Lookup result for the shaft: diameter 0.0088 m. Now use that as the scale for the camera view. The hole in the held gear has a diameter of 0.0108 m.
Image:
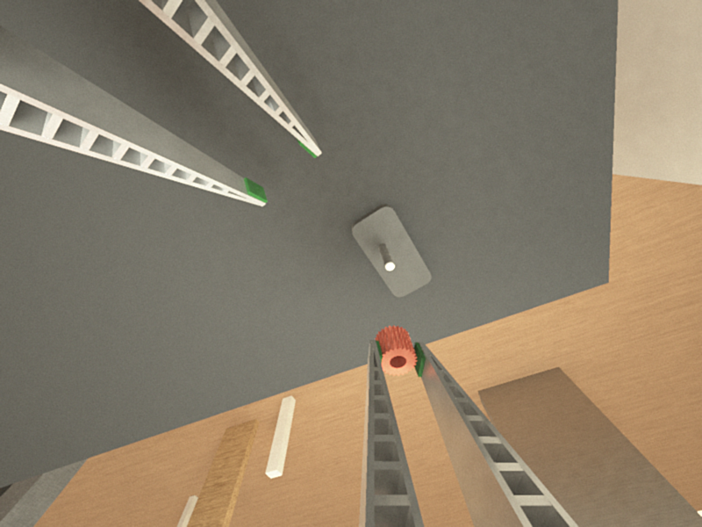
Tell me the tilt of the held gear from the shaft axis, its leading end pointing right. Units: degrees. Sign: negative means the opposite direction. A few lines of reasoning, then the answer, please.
Leading end at (392, 338)
20 mm back along its center line: (397, 361)
If it were straight, that would be at (397, 361)
The difference has a component of 0.1 px right
At about 1.62 px/mm, that's 0.1 / 1.62 = 0.1 mm
Its back end leans asin(0.1 / 20) = 0° that way
Answer: 0

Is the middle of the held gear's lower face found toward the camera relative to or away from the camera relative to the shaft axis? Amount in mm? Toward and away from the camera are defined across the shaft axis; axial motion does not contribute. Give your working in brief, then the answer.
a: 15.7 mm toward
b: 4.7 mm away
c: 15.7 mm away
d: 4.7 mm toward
Leading end at (392, 338), shaft at (390, 266)
Gap along the axis ≈ 70.7 mm
Pushed straight on, it lands at (378, 285)
Its miss has a component of 14.6 px away from the camera
Scale that way ≈ 0.93 px/mm
Offset = 14.6 / 0.93 = 15.7 mm
Answer: c
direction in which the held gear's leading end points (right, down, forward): [-0.03, -0.44, 0.90]
